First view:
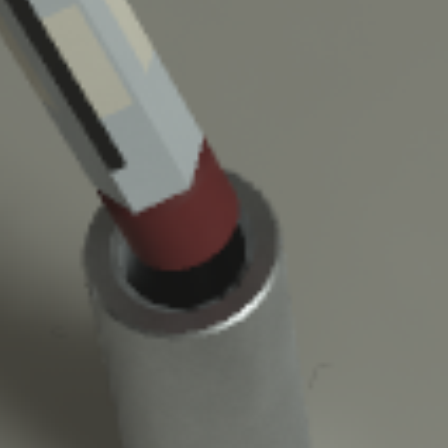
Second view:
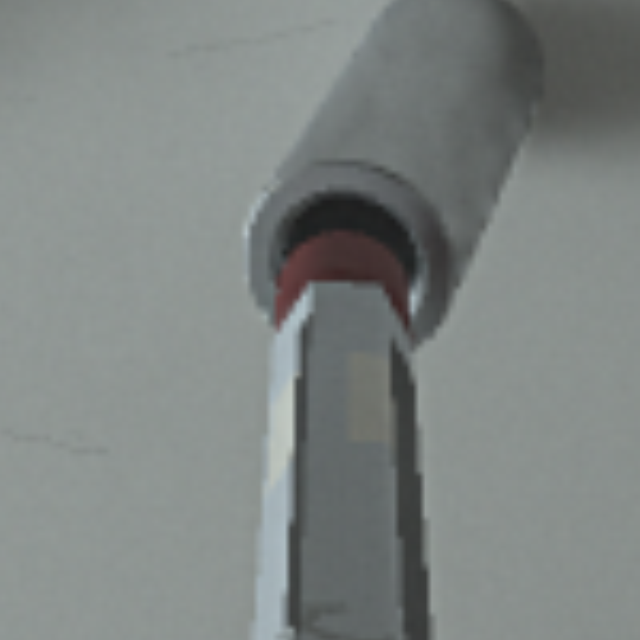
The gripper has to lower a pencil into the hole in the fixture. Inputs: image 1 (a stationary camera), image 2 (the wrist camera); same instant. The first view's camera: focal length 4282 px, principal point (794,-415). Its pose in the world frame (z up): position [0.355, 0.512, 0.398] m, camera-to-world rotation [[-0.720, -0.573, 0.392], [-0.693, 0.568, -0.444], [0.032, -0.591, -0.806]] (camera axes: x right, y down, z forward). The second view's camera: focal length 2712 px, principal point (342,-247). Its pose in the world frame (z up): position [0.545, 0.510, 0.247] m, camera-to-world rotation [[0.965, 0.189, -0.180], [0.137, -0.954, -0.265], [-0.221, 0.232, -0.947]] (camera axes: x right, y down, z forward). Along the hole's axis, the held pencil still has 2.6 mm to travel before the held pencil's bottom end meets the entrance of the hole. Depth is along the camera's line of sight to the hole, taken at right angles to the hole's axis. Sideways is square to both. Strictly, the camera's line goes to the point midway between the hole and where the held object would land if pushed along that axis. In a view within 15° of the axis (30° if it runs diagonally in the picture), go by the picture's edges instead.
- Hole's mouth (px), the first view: (182,247)
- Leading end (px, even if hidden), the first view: (186,224)
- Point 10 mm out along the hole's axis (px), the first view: (172,194)
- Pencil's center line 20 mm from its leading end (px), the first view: (116,106)
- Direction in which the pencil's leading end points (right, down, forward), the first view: [0.20, 0.63, 0.75]
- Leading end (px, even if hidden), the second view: (342,290)
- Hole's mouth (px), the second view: (347,265)
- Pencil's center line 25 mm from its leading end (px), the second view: (342,412)
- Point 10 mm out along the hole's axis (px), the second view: (319,317)
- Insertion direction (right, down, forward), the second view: [0.22, -0.23, 0.95]
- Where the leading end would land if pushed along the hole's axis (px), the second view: (349,277)
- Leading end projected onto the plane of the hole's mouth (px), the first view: (188,238)
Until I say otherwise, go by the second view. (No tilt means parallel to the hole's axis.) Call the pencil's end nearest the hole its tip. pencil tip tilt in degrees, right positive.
-9
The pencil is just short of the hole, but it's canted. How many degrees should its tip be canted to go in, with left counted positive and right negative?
-9°
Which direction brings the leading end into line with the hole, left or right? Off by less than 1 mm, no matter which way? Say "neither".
neither
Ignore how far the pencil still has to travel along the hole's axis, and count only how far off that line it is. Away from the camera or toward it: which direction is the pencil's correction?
Toward the camera.
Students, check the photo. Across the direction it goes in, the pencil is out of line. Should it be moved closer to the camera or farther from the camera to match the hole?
Closer
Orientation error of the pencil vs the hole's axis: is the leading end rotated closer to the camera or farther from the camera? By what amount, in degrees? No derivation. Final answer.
10° farther
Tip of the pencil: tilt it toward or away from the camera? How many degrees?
Toward, 10°
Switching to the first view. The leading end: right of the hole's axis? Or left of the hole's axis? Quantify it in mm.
0.7 mm right
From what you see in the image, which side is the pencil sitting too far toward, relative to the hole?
The right
